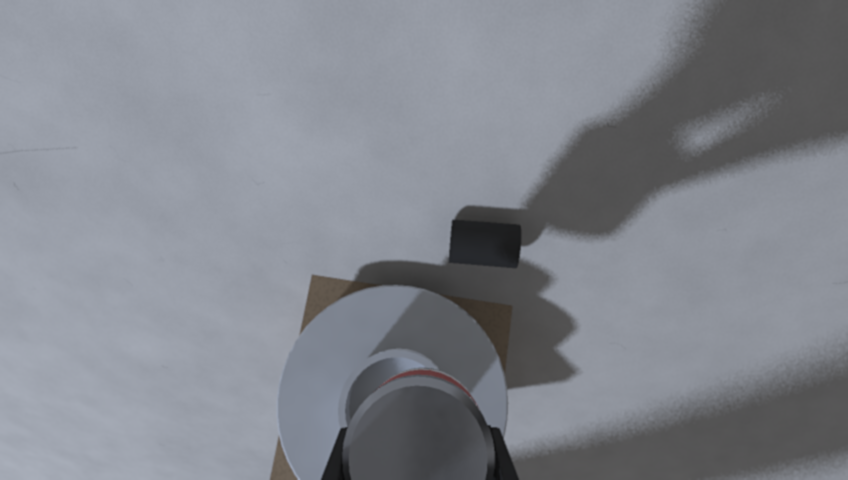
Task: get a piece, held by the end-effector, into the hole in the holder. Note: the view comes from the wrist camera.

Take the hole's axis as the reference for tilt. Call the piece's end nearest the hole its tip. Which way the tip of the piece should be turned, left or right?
It should be turned to the left.

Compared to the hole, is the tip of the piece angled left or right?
Right.

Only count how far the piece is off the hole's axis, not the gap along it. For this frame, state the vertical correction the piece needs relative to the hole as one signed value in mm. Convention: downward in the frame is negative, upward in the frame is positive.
+1 mm

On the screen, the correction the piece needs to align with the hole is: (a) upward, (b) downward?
(a) upward

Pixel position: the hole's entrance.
[395, 409]

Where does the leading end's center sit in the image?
[422, 426]

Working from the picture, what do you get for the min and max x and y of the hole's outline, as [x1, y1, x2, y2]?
[345, 357, 446, 463]

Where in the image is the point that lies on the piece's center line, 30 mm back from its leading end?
[419, 448]

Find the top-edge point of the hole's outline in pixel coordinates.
[396, 357]

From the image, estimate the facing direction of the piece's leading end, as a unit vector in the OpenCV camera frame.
[0.03, 0.20, 0.98]

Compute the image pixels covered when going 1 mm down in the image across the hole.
2.7

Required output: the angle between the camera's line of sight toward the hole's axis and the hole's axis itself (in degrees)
8.9 degrees

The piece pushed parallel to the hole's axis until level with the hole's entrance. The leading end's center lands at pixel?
[422, 412]
